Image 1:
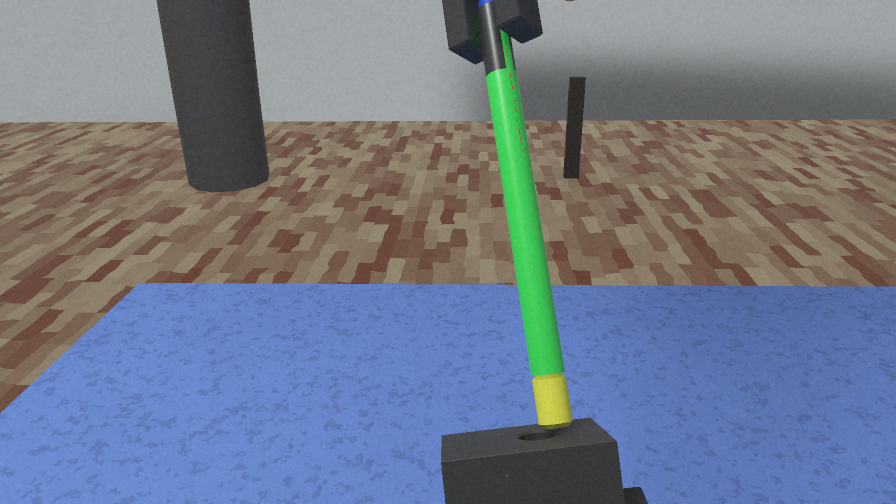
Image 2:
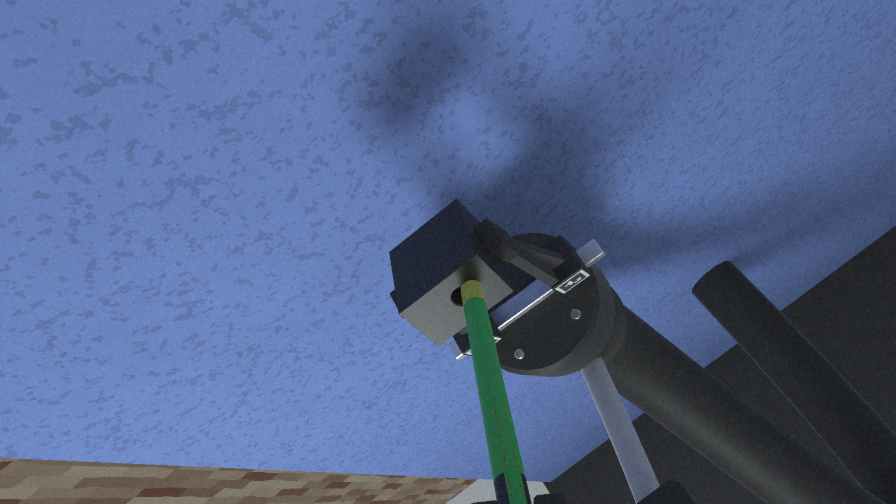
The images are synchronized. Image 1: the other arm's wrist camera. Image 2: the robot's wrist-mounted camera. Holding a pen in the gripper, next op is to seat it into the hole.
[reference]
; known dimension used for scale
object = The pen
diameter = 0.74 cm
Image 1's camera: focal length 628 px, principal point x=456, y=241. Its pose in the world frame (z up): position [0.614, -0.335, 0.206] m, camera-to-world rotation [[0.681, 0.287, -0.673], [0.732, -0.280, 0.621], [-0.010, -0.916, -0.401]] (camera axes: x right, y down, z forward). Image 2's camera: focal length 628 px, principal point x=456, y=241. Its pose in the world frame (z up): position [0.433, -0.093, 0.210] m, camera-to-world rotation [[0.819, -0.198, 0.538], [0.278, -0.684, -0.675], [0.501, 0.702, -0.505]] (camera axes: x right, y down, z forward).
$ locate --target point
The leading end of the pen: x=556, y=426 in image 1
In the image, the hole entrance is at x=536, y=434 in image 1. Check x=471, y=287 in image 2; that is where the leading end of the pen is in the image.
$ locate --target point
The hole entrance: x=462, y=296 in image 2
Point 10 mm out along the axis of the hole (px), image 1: x=531, y=387
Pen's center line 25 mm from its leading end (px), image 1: x=538, y=311
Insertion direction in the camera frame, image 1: [0.11, 0.99, -0.07]
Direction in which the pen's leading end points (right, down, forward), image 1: [0.13, 0.97, -0.18]
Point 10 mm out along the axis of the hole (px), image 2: x=468, y=314
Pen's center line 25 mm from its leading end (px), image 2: x=480, y=331
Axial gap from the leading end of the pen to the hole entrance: 0.9 mm
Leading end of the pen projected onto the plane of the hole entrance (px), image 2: x=470, y=286
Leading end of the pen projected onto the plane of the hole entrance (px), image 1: x=556, y=430

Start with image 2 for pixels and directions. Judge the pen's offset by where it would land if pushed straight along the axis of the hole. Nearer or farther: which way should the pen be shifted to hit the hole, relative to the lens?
Farther

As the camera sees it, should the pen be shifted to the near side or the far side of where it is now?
the far side

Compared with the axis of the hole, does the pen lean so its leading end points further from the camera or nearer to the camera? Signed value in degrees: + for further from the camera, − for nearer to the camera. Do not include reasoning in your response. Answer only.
+5.5

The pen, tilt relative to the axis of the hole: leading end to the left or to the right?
Right

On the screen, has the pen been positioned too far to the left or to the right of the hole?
It has been positioned too far to the right.

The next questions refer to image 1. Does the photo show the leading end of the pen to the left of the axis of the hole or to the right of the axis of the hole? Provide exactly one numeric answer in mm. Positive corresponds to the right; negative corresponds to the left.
+4.4

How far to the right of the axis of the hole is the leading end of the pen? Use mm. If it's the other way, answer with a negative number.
+4.4

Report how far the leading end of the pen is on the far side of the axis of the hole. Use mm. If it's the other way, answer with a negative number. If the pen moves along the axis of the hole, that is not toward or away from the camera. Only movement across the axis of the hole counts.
+2.0

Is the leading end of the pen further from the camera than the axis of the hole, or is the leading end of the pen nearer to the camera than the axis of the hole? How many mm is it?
2.0 mm further

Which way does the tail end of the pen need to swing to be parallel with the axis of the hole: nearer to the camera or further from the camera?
Nearer

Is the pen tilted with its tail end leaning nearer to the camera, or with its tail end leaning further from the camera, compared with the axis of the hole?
Further
